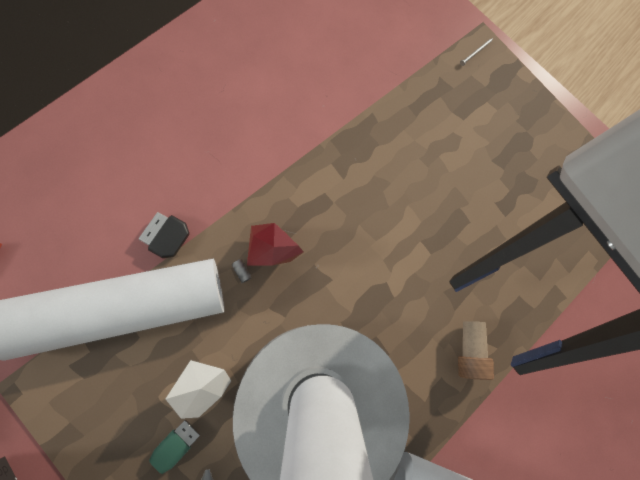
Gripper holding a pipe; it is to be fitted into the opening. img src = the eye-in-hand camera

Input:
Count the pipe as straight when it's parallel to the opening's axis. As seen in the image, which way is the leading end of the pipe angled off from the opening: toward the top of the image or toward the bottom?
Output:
top
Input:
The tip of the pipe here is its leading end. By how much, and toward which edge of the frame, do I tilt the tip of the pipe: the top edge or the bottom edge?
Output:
14° toward the bottom edge
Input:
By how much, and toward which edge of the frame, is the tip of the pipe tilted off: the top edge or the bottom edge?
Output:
14° toward the top edge
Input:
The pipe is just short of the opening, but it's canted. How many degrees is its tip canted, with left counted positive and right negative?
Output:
-7°
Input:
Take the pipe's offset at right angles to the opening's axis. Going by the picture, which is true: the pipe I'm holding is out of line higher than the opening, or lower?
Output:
higher
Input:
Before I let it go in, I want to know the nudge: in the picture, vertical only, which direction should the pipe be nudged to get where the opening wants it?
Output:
Down
